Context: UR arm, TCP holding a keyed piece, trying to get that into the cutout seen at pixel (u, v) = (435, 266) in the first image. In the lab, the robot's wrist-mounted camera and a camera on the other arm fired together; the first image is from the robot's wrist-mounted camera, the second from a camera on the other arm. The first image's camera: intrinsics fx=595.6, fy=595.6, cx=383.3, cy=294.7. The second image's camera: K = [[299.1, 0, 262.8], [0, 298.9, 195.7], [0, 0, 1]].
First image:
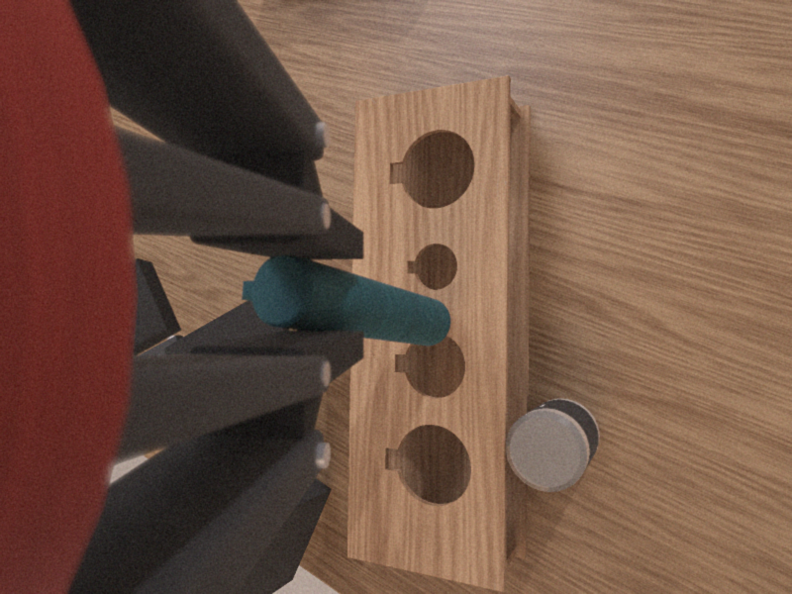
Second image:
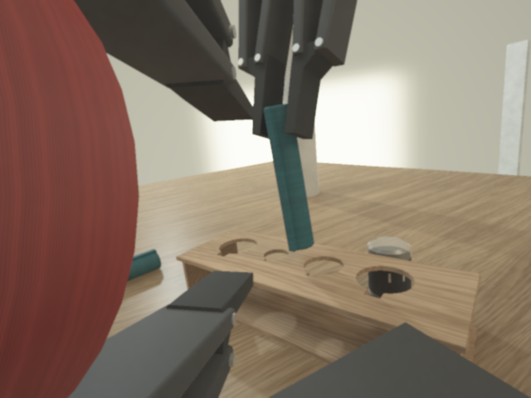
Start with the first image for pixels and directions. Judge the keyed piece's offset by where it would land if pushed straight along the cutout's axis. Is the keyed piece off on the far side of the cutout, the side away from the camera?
No

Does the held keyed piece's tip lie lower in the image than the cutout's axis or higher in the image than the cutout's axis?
Lower

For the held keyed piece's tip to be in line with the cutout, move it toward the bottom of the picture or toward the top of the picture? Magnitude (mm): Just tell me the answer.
21.8 mm up

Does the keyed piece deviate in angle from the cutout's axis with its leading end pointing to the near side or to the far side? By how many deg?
1 degree to the near side
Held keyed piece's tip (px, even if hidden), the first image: (429, 322)
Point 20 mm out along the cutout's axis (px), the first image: (415, 262)
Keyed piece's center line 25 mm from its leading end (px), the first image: (401, 316)
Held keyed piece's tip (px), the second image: (301, 245)
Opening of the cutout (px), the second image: (276, 254)
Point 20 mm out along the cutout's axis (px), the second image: (273, 229)
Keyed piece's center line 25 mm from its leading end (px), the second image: (295, 211)
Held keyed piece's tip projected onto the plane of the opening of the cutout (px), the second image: (302, 258)
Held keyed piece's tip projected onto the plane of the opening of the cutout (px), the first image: (438, 322)
